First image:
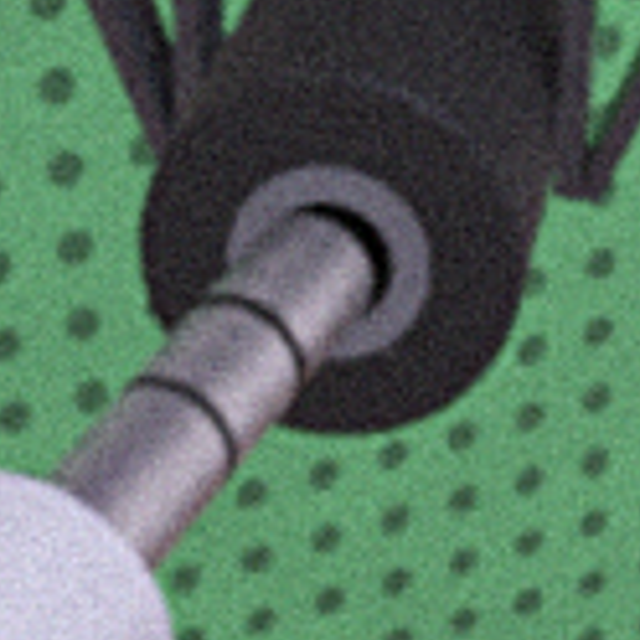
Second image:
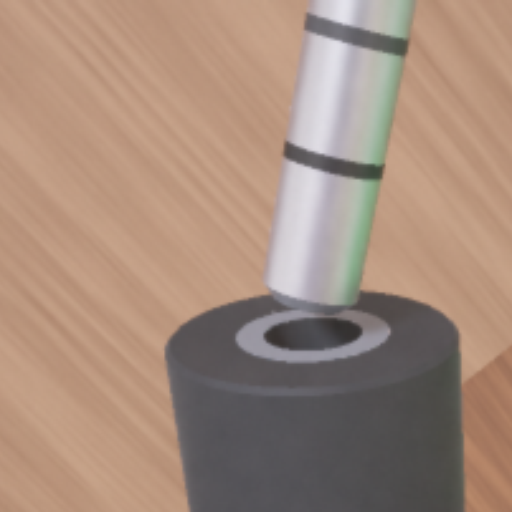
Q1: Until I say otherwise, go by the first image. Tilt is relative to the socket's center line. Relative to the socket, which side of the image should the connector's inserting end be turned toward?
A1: Left

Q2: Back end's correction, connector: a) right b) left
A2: a

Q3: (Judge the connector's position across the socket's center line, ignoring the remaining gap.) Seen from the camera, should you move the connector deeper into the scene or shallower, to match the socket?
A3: Deeper

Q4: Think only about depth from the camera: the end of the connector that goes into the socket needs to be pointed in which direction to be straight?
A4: Away from the camera

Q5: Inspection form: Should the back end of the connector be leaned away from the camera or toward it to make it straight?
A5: The back end should be leaned 11° toward the camera.
